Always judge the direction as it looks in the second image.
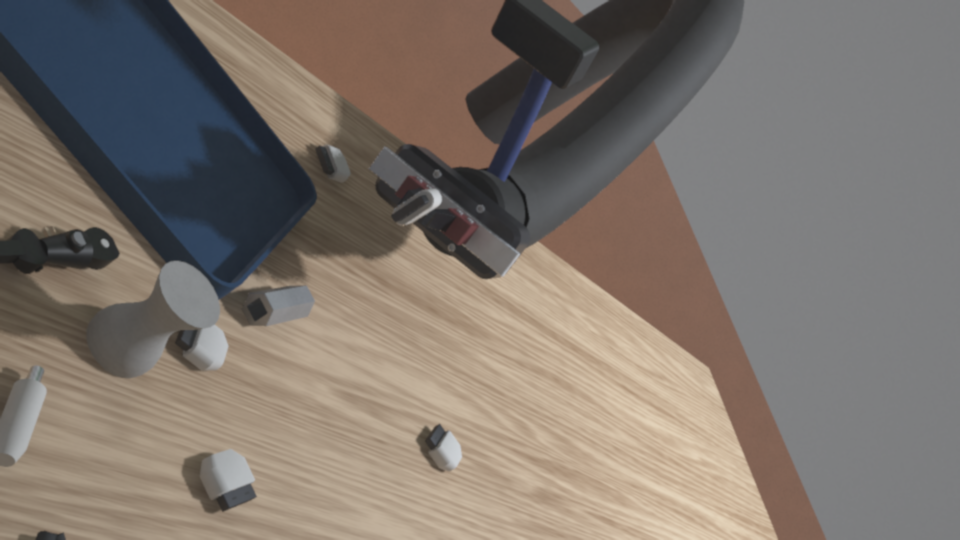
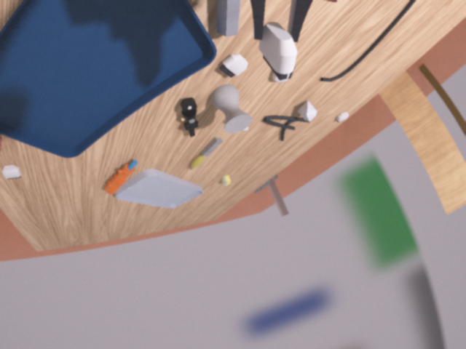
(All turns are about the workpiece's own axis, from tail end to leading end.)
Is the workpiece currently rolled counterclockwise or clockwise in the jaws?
Counterclockwise
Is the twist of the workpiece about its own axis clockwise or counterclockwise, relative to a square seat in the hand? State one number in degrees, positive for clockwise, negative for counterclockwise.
-22
